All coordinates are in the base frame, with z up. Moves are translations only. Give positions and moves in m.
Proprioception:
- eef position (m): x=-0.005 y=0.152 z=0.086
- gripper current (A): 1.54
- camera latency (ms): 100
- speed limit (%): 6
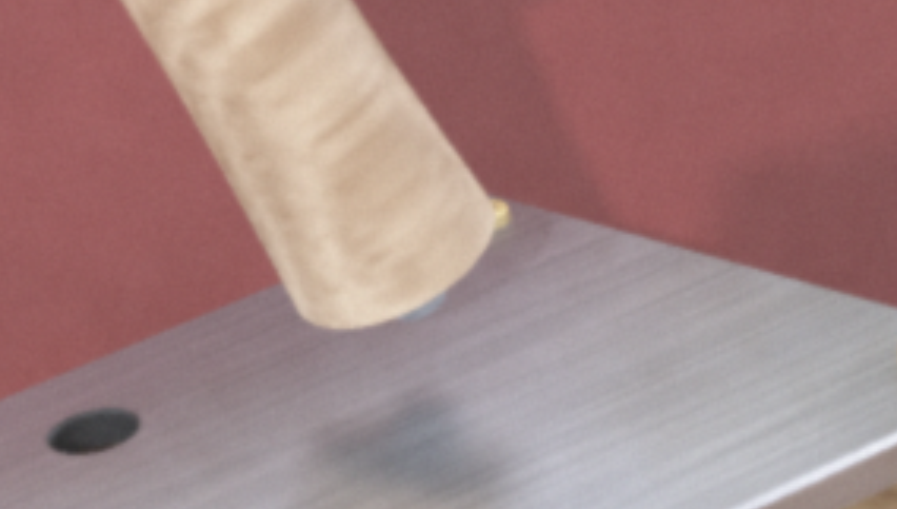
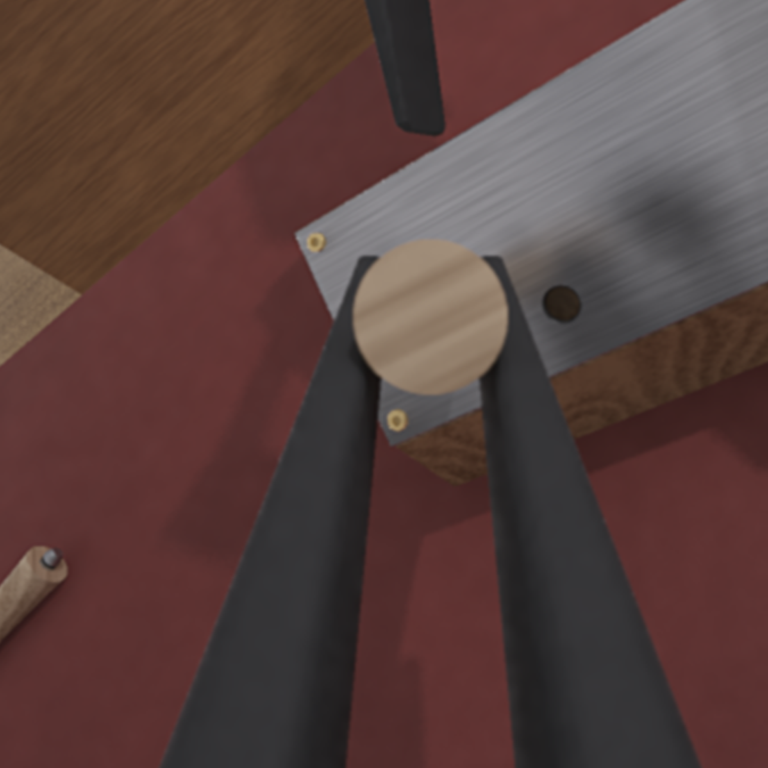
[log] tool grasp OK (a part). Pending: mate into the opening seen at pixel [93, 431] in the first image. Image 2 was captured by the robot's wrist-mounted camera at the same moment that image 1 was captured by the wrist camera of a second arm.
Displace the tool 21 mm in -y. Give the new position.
x=-0.005 y=0.131 z=0.086
